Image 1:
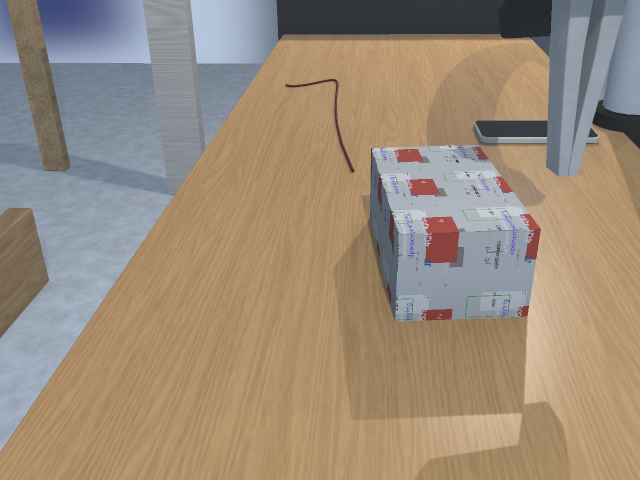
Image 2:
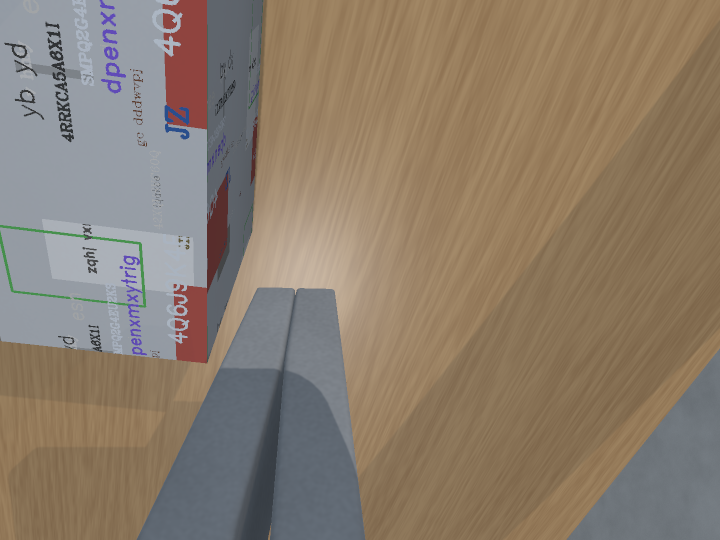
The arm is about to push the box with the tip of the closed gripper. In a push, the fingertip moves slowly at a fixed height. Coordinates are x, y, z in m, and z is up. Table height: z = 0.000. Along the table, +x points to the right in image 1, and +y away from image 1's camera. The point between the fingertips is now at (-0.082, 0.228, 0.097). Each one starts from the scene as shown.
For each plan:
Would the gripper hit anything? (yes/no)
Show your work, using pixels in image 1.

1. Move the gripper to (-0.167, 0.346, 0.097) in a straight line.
Path of the gripper's tip: (561, 170) to (418, 120)
Height above the table: 0.097 m to 0.097 m
Nothing is in the way.
Answer: no

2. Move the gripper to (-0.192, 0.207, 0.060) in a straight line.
Path of the gripper's tip: (561, 170) to (405, 234)
Height above the table: 0.097 m to 0.060 m
After 0.085 m, a finger hits the box at (443, 211).
Answer: yes

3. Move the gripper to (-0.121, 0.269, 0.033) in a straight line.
Path of the gripper's tip: (561, 170) to (483, 226)
Height above the table: 0.097 m to 0.033 m
After 0.037 m, a finger hits the box at (511, 191).
Answer: yes
